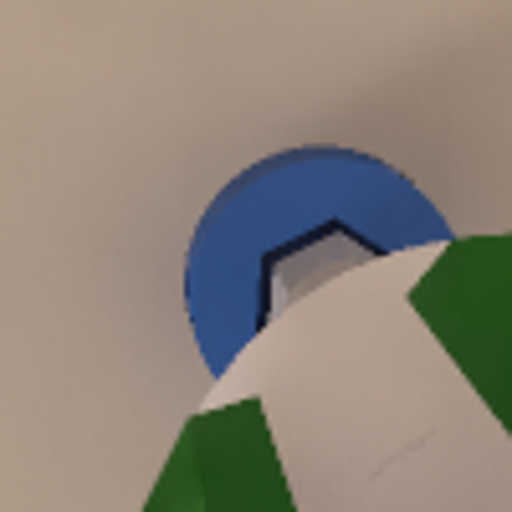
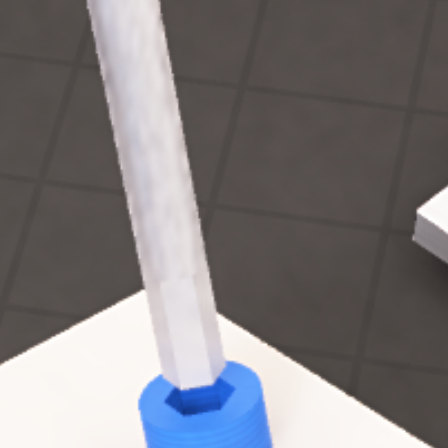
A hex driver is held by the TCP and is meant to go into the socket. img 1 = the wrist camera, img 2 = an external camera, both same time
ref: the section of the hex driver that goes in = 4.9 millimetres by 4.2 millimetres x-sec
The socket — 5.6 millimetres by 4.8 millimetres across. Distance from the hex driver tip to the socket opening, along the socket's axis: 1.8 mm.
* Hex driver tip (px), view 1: (332, 302)
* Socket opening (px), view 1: (329, 299)
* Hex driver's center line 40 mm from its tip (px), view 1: (440, 489)
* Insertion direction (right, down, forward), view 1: [0.00, -0.24, 0.97]
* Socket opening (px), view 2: (199, 395)
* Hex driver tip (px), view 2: (195, 374)
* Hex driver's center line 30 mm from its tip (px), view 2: (126, 21)
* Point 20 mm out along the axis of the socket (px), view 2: (156, 168)
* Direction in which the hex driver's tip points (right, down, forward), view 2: [0.21, 0.78, 0.59]
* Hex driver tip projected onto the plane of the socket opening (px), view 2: (198, 394)
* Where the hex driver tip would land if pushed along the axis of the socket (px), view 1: (329, 296)
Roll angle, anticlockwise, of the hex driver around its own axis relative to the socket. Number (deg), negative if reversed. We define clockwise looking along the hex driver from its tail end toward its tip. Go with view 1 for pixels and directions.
0.0
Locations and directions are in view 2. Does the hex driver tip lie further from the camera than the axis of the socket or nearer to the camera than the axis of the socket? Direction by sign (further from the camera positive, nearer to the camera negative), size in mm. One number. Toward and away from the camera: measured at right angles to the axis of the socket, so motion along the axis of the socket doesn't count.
0
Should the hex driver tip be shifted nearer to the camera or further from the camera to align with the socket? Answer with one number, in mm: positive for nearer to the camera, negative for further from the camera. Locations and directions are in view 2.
0
